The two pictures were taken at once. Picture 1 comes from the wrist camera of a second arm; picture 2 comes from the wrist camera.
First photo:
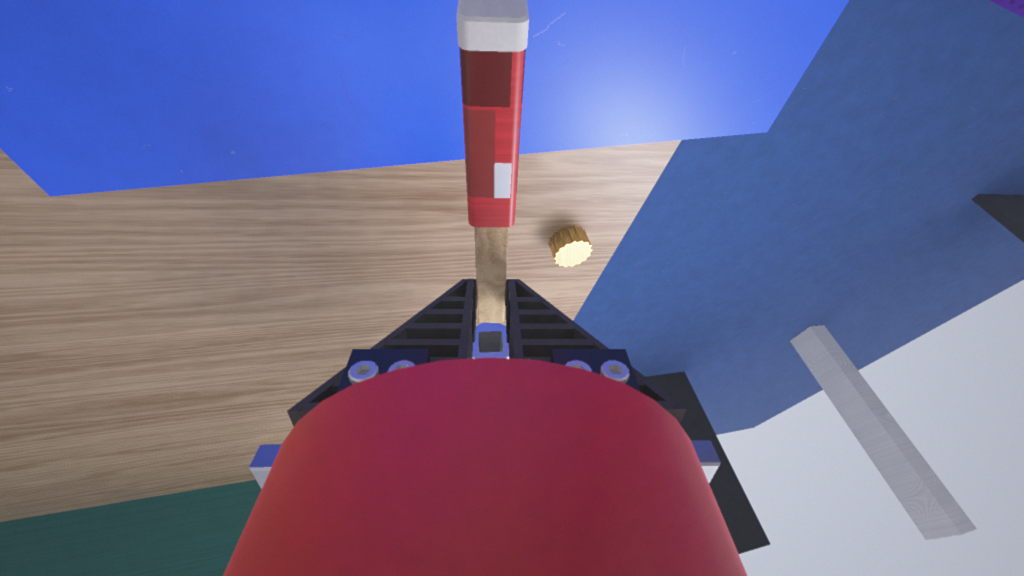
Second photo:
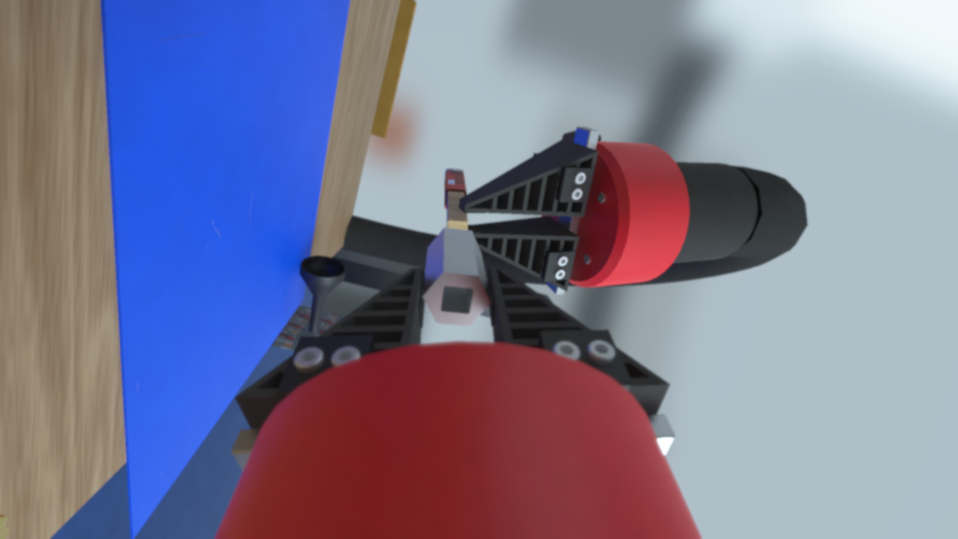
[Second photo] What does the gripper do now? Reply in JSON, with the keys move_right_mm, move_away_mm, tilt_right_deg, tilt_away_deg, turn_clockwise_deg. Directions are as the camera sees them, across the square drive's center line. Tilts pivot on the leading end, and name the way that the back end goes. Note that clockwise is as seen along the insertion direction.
{"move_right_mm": 1.6, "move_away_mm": 0.3, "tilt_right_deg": 0, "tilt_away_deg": 0, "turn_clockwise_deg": -3}
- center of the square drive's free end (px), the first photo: [491, 311]
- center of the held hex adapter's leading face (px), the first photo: [490, 341]
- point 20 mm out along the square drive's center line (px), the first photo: [490, 340]
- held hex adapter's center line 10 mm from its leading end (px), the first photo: [490, 353]
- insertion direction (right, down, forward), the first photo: [0.04, -0.61, -0.79]
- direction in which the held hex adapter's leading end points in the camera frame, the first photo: [0.04, -0.61, -0.79]
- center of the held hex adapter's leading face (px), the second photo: [454, 250]
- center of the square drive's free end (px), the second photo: [457, 230]
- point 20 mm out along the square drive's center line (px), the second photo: [458, 247]
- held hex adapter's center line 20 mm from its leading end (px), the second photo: [455, 272]
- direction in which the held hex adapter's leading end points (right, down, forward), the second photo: [-0.06, -0.45, 0.89]
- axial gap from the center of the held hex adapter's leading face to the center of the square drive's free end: 23.9 mm
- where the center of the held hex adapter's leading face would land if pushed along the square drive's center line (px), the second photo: [454, 229]
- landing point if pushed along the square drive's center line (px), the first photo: [490, 308]
